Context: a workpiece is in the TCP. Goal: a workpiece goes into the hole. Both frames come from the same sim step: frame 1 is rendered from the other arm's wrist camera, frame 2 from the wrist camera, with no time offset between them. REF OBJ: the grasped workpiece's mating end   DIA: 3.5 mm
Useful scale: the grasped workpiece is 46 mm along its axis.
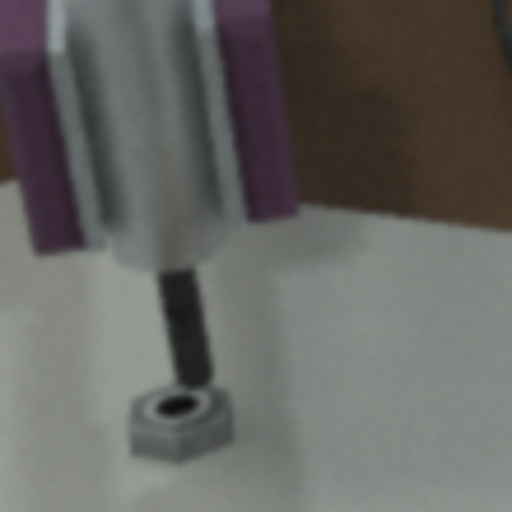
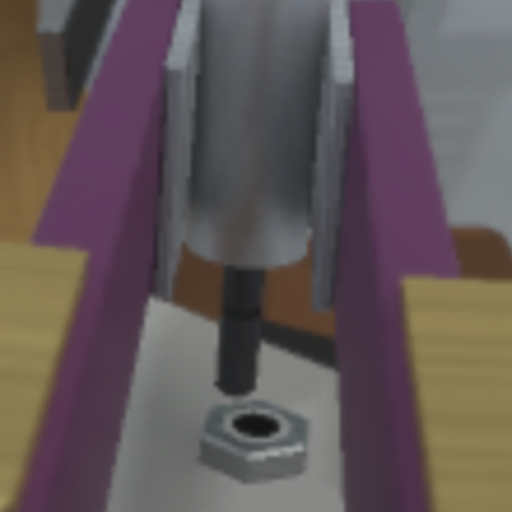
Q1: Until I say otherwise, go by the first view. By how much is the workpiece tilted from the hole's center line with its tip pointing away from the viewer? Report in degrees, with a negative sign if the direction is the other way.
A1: 2
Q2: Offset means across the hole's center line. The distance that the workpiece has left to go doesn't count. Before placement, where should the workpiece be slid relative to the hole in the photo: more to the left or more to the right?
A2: It should be slid more to the left.
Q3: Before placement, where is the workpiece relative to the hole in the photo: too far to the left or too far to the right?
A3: It's too far to the right.
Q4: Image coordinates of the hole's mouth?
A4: (177, 406)
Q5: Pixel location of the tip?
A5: (195, 383)
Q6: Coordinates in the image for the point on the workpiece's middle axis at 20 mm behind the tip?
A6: (159, 179)
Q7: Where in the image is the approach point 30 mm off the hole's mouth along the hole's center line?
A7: (119, 91)
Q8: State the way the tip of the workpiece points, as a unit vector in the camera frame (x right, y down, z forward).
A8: [0.13, 0.83, 0.54]
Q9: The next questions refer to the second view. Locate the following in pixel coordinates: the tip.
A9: (235, 390)
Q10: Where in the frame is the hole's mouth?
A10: (256, 425)
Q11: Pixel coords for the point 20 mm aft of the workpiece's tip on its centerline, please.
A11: (251, 176)
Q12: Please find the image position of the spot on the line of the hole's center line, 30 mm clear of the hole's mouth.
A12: (283, 104)
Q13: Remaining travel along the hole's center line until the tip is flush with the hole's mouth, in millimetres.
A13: 3 mm
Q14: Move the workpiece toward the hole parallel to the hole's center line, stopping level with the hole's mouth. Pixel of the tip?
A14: (233, 416)
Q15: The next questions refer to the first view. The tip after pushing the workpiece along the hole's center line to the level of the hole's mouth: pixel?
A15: (200, 409)
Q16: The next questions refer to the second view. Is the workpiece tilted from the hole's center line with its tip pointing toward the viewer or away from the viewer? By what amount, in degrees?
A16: Toward, 2 degrees
